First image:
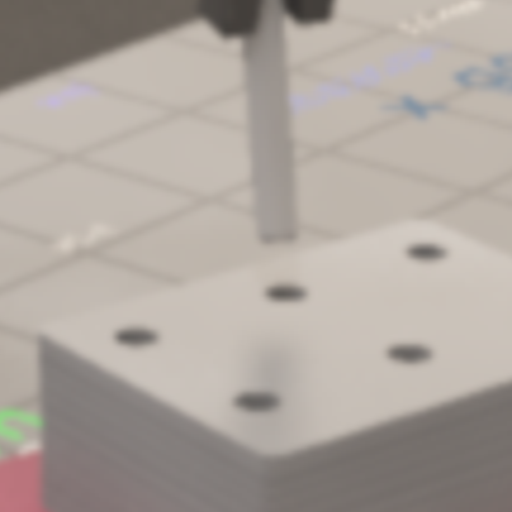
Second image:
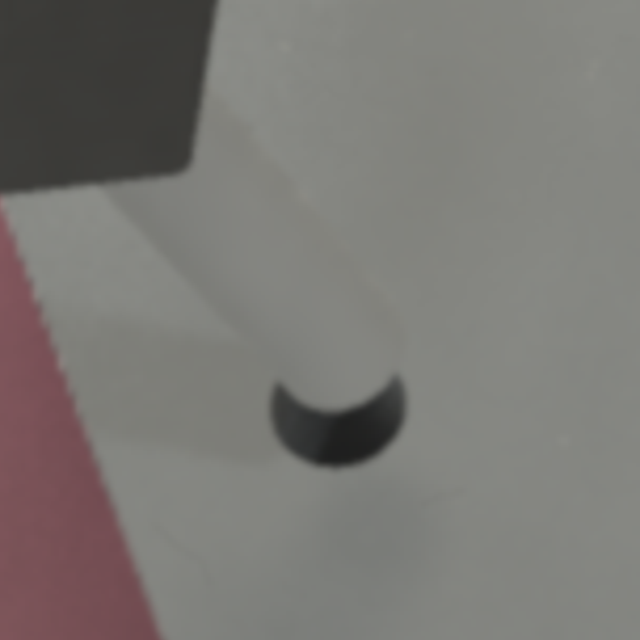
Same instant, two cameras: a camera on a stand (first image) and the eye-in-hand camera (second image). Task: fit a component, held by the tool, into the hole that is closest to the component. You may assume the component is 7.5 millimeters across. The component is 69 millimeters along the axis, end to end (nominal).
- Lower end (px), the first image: [278, 241]
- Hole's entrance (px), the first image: [286, 293]
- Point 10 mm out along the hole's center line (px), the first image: [287, 239]
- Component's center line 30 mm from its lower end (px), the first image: [265, 63]
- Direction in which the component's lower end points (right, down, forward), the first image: [0.08, 0.97, 0.21]
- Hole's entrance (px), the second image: [338, 406]
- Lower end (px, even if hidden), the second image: [349, 355]
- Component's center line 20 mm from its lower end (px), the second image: [195, 181]
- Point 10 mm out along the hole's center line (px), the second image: [320, 323]
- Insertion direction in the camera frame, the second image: [0.15, 0.54, 0.83]
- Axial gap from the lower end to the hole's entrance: 10.5 mm
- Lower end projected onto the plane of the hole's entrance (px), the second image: [366, 441]
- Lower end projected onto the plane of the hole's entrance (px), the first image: [276, 298]
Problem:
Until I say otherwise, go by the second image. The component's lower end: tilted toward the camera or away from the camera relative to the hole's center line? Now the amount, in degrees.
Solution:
Toward, 3 degrees
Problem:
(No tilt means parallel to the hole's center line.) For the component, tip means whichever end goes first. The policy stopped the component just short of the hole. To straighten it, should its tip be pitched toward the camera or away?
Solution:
Its tip should be pitched away from the camera.
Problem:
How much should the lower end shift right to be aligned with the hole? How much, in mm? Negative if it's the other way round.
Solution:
-1.2
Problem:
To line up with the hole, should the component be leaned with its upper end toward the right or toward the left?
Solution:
Its upper end should be leaned toward the right.
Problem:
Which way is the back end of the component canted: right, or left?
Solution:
It's canted left.
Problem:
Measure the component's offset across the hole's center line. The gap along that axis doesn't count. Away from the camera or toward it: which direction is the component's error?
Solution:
Toward the camera.
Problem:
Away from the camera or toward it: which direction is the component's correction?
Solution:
Away from the camera.
